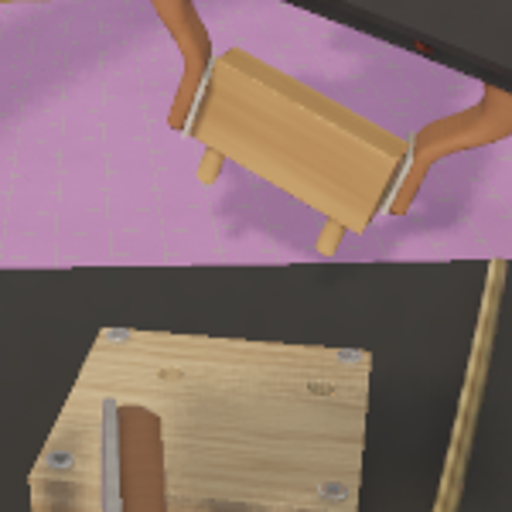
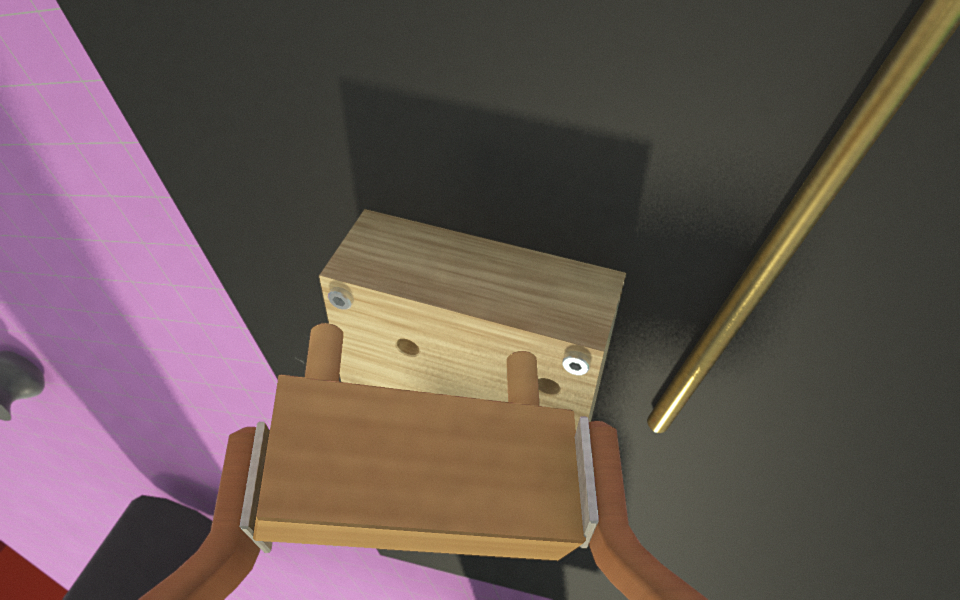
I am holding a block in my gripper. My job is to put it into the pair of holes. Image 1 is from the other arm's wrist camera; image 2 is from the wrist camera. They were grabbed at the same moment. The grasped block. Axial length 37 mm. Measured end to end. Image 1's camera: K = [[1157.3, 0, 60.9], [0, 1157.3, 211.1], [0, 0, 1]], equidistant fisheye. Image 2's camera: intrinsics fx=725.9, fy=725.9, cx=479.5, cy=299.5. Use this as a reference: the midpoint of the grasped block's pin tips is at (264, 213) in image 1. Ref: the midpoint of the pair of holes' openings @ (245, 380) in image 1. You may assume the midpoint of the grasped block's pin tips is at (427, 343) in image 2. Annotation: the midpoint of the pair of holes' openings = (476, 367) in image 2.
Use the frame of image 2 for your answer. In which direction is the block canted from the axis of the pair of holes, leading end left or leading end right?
Left

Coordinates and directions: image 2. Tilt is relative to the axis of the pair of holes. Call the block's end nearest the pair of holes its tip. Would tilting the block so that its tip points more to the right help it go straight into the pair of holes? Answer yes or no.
yes

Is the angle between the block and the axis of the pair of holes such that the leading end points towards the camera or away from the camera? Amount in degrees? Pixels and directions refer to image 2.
Towards, 3.5 degrees

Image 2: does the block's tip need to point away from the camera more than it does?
yes

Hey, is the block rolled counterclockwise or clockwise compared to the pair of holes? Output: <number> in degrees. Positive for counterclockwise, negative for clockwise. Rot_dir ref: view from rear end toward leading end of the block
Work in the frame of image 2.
-17.2

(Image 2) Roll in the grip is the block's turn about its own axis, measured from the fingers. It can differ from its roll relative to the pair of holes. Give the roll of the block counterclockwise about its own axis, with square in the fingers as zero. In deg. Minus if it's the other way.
-17.2

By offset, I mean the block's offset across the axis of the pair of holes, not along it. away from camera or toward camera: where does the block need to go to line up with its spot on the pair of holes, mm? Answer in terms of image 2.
away from camera, 39 mm
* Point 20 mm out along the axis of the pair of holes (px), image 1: (248, 309)
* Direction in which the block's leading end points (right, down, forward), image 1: [-0.24, 0.76, 0.60]
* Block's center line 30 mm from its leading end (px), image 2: (423, 499)
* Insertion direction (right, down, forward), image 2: [0.32, -0.70, 0.64]
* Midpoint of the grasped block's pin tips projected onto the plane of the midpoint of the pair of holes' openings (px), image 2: (474, 251)
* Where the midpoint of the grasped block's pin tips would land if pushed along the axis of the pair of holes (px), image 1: (261, 302)

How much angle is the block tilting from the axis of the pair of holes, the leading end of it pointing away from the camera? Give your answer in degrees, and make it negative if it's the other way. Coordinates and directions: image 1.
11.2

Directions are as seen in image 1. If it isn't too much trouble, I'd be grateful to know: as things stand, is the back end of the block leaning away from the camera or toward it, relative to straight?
Toward
